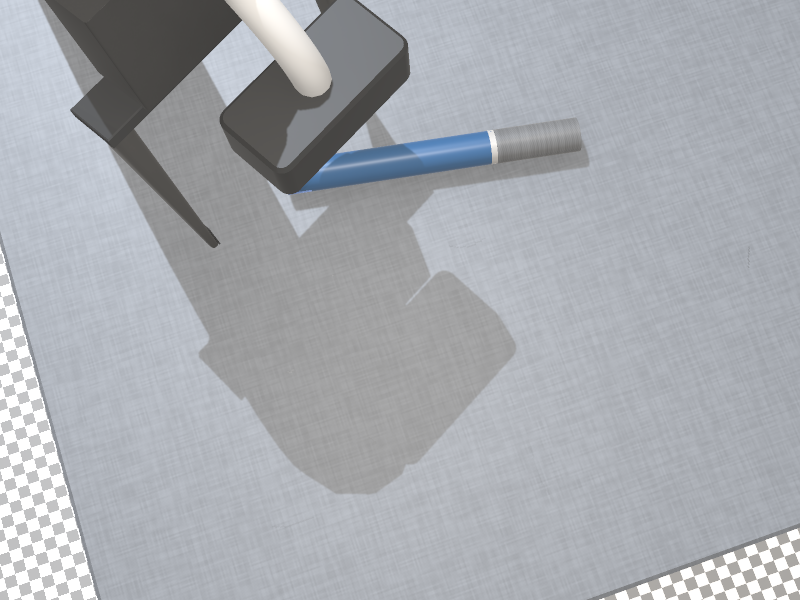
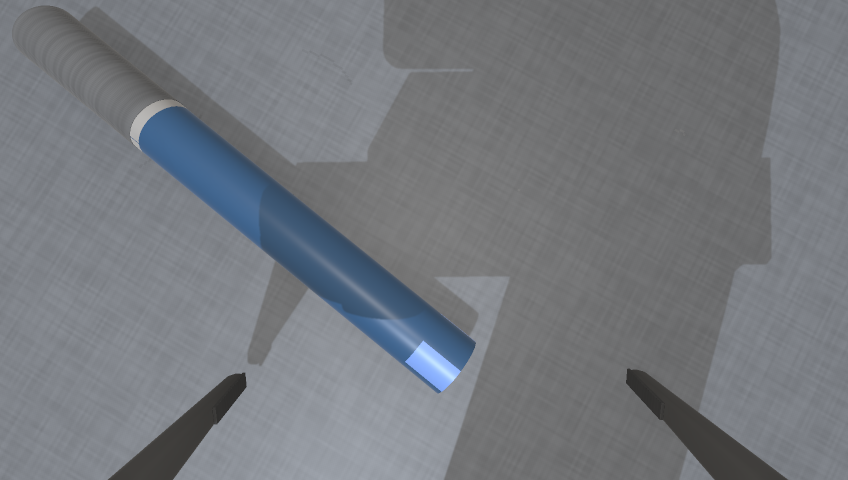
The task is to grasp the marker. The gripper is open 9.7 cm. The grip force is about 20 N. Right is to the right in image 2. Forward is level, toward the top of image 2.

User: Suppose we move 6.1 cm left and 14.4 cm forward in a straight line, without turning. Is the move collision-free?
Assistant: No.
